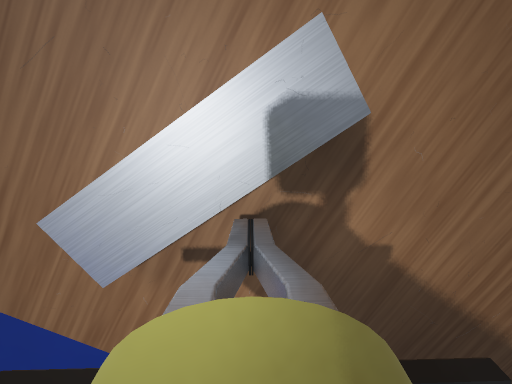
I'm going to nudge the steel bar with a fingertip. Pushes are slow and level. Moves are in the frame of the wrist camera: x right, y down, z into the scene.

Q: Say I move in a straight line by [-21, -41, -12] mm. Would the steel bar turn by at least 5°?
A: Yes

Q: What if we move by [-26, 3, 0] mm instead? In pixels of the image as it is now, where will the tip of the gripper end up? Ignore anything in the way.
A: [204, 237]
